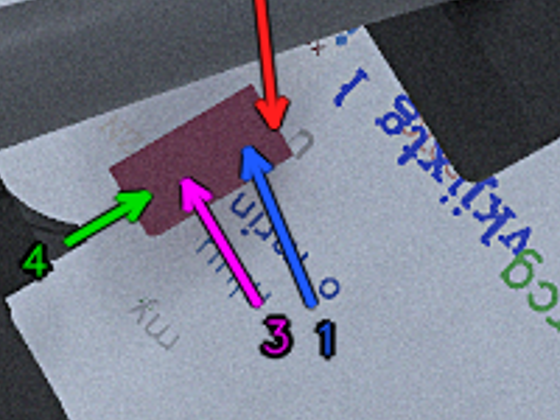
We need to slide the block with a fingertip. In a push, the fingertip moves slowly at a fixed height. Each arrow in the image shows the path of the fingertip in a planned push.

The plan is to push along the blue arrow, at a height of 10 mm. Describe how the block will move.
It slides, and turns counterclockwise by about 20° (seen from above).
